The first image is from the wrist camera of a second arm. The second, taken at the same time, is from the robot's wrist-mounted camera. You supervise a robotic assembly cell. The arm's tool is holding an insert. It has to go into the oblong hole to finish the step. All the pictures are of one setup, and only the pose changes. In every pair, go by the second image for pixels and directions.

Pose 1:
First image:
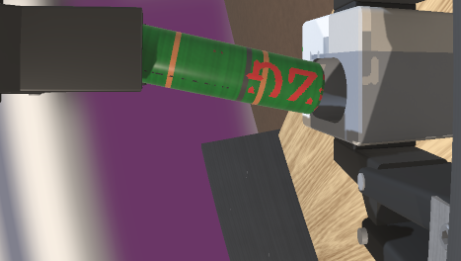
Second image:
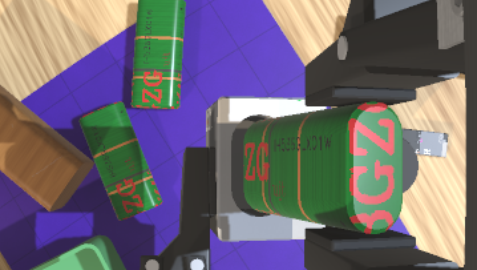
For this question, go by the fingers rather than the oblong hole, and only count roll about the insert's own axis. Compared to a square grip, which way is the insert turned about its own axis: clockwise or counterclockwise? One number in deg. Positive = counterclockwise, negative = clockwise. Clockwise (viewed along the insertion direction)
0.0
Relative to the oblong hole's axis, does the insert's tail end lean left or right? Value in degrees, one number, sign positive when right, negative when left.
11.5

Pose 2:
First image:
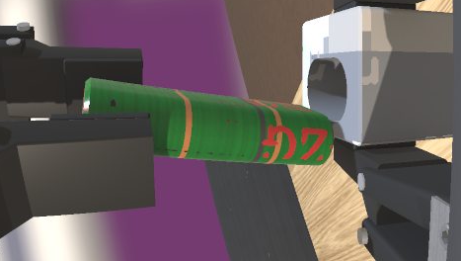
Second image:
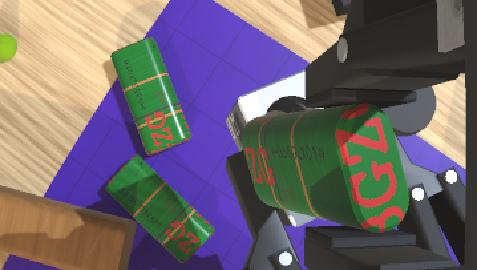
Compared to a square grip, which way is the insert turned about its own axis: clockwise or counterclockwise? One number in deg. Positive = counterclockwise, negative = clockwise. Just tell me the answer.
17.7
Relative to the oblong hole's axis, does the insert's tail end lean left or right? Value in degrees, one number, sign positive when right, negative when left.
11.5

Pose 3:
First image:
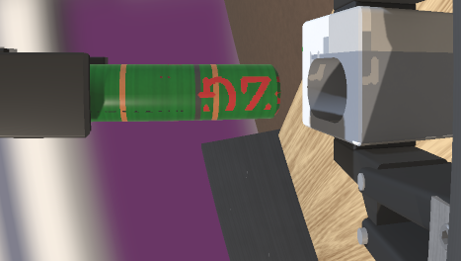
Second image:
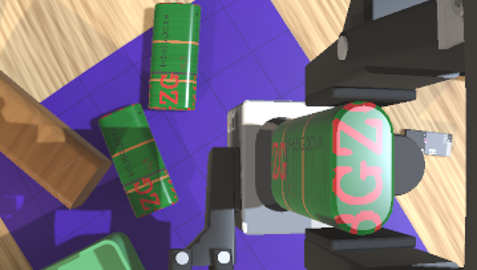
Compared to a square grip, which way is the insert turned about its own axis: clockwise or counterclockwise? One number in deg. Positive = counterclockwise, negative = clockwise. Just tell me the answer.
0.0
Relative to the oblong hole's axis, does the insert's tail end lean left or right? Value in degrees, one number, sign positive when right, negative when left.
0.0

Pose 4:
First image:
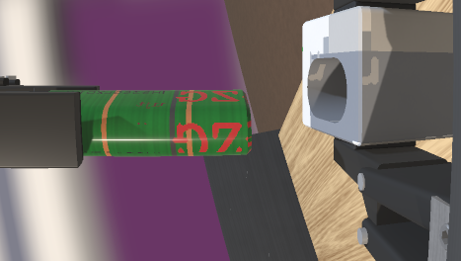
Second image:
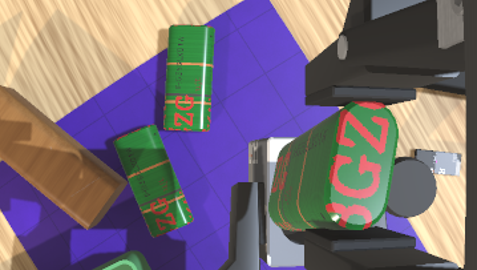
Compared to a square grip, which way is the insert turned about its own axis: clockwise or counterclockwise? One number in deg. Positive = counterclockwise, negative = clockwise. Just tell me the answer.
-12.6
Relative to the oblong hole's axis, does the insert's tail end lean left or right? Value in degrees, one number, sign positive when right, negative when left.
-0.2

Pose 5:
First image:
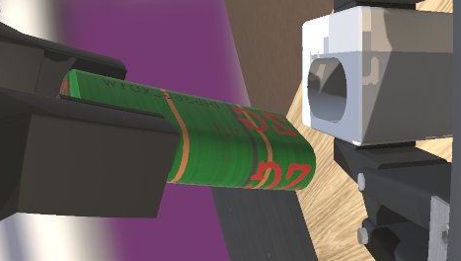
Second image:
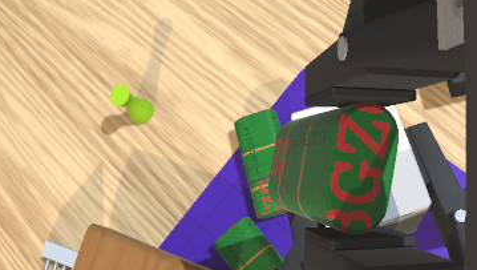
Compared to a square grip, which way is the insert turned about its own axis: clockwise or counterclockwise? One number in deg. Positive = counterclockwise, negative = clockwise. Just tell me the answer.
-9.9
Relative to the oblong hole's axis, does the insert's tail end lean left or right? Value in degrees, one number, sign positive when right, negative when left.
15.9

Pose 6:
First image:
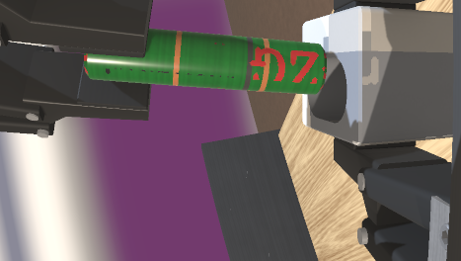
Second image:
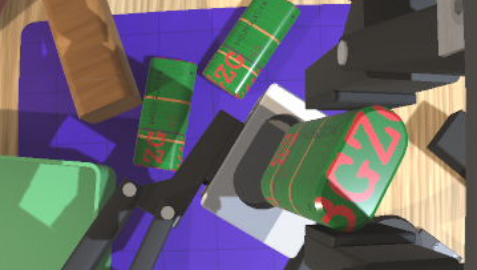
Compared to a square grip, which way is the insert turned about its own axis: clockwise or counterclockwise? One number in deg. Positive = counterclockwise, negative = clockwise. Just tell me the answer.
-28.7
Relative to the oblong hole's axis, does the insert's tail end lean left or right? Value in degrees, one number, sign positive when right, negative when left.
4.8
